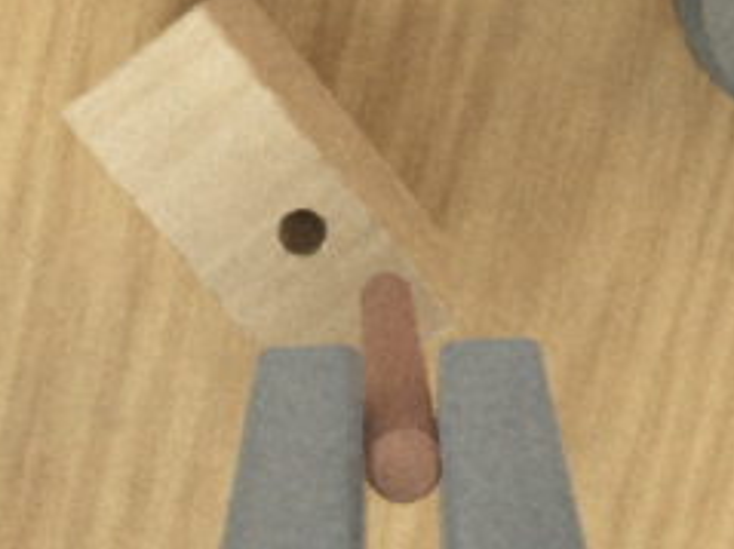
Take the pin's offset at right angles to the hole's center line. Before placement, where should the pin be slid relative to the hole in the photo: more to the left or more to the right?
It should be slid more to the left.

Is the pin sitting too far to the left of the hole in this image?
No

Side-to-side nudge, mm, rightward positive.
-12 mm

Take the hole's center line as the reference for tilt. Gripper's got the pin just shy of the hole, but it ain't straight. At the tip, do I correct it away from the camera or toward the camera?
Toward

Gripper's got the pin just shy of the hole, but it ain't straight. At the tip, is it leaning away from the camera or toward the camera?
Away

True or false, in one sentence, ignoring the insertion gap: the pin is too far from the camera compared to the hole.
True, it is too far from the camera.

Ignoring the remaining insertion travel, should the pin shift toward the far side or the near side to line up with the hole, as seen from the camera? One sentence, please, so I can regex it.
It should shift toward the near side.

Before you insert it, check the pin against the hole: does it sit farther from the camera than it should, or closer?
Farther
